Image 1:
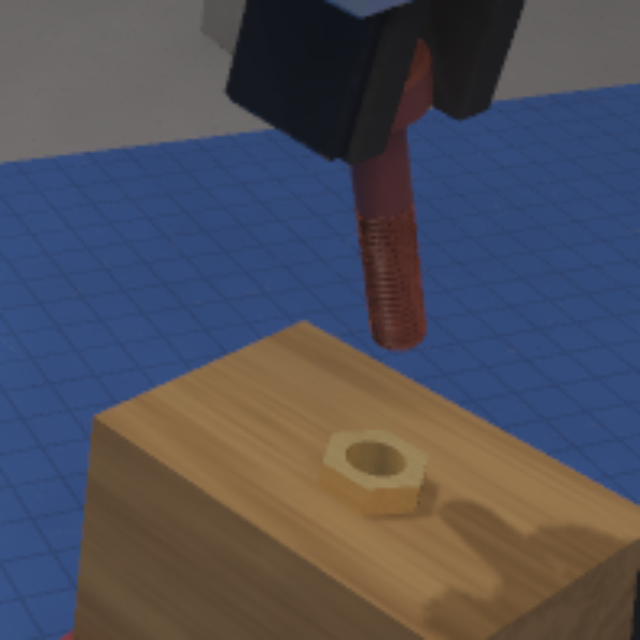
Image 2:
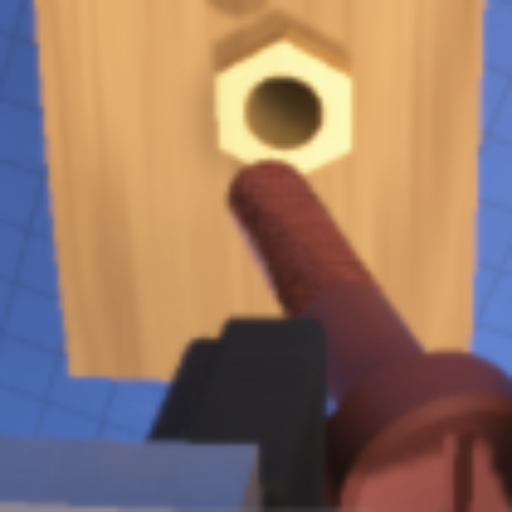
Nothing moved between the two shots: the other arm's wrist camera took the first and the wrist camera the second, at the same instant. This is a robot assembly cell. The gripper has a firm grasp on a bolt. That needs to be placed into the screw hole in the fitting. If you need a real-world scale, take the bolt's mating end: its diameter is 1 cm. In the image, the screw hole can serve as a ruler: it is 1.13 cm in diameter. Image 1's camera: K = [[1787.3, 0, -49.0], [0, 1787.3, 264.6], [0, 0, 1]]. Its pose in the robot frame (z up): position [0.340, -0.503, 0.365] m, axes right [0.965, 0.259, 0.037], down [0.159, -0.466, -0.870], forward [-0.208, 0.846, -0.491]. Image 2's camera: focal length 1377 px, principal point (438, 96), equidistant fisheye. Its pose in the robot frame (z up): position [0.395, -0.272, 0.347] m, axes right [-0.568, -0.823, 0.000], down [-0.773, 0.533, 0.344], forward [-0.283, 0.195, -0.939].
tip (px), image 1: (398, 332)
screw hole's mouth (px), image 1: (375, 458)
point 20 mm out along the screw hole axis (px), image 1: (392, 368)
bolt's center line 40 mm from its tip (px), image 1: (379, 164)
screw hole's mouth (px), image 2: (283, 113)
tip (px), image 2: (265, 194)
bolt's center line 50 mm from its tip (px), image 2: (407, 421)
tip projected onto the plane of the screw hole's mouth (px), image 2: (290, 110)
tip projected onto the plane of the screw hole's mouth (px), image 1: (374, 461)

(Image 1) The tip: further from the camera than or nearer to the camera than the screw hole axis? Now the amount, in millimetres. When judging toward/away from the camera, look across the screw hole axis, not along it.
nearer, 1.0 mm

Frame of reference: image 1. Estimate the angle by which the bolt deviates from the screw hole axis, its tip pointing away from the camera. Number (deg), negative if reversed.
17

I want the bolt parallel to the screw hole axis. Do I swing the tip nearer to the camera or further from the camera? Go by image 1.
nearer

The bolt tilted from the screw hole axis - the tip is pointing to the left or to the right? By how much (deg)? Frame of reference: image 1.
right, 11°

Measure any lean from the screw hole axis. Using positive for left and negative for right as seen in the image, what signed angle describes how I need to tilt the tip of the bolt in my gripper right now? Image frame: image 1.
11°
